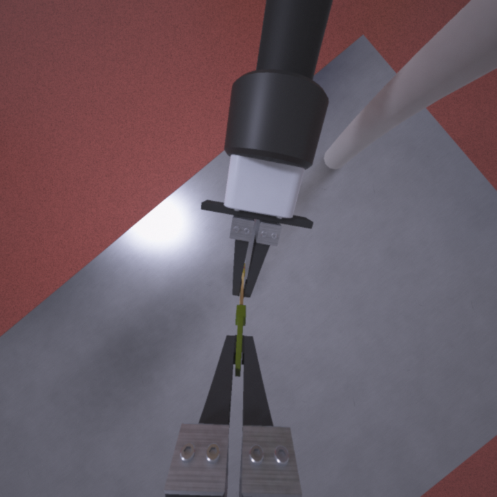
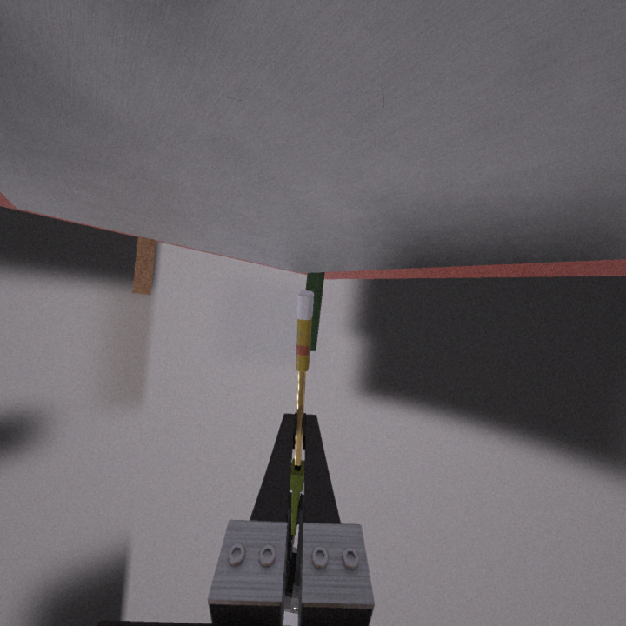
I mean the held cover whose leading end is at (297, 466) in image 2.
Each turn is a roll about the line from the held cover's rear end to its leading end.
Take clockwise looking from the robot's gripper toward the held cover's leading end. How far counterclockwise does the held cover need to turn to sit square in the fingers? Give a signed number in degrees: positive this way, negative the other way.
0
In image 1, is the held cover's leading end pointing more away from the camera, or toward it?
Away
